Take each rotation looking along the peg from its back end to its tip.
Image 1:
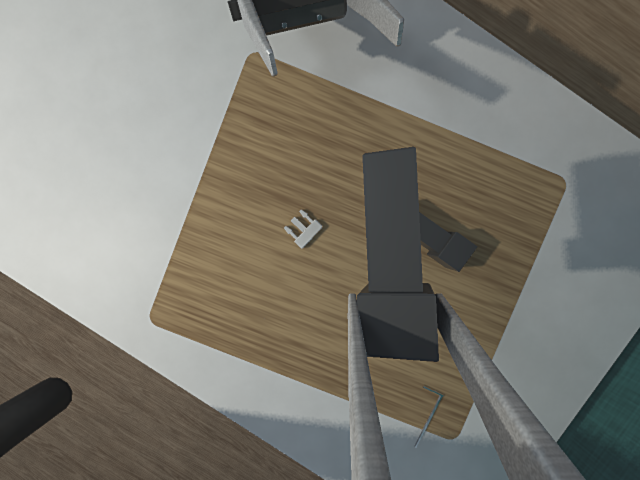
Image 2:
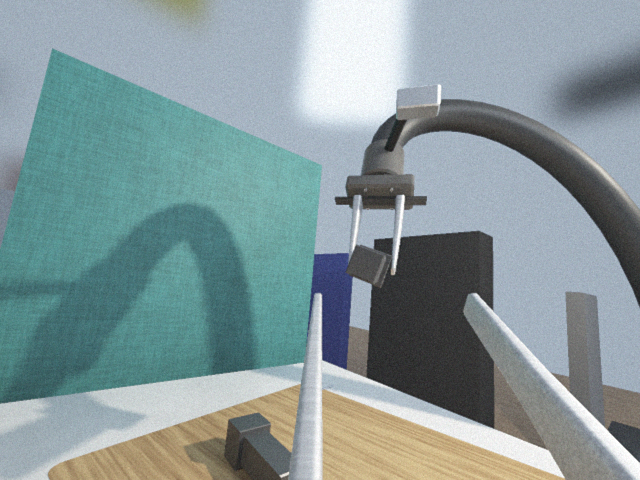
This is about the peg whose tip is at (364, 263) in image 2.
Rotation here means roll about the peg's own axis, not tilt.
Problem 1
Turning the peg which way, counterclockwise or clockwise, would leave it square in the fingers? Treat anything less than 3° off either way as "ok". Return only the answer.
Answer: Clockwise
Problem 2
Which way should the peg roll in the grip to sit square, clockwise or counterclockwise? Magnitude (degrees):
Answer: Clockwise, 17°
